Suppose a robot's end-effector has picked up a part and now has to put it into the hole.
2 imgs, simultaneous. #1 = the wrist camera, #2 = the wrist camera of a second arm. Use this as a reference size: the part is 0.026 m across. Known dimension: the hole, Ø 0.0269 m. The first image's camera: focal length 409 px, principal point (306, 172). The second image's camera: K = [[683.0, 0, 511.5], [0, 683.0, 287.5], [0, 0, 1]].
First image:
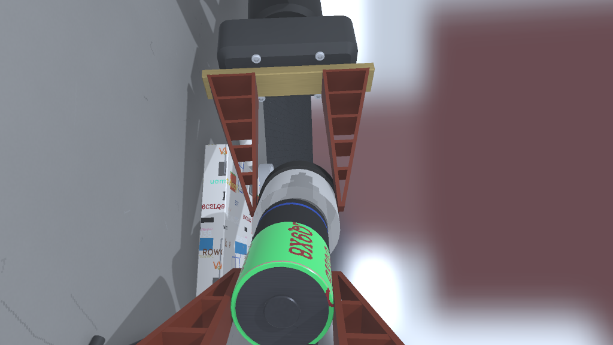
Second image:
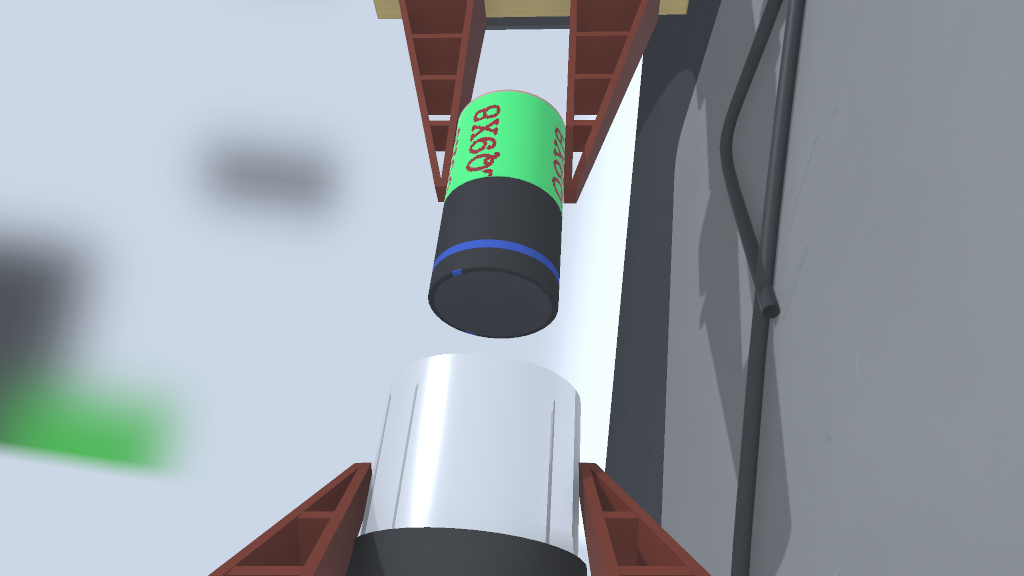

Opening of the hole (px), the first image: (295, 228)
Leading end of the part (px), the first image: (292, 231)
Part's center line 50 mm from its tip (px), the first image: (282, 309)
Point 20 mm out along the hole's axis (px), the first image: (293, 249)
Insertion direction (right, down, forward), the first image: [0.02, -0.25, 0.97]
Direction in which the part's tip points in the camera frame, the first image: [0.02, -0.25, 0.97]
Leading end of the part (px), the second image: (492, 306)
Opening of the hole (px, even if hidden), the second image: (484, 400)
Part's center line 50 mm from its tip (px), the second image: (511, 132)
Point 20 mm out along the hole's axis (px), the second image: (494, 312)
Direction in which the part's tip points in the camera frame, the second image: [-0.07, 0.82, -0.56]
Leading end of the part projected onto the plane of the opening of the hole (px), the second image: (484, 386)
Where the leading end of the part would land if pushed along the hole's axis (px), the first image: (294, 215)
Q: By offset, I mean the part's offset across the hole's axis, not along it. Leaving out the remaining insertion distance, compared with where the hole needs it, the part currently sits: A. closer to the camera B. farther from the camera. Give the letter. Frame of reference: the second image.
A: A
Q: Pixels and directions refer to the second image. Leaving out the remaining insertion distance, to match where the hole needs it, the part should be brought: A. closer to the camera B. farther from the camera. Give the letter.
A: B
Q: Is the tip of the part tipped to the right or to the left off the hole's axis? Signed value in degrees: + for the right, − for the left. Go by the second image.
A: 0
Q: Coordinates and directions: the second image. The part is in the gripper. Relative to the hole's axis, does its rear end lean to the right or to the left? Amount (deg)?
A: 0 degrees
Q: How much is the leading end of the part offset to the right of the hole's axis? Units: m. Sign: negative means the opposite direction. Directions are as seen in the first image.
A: -0.001
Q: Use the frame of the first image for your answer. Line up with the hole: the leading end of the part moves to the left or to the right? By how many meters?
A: Right, 0.001 m
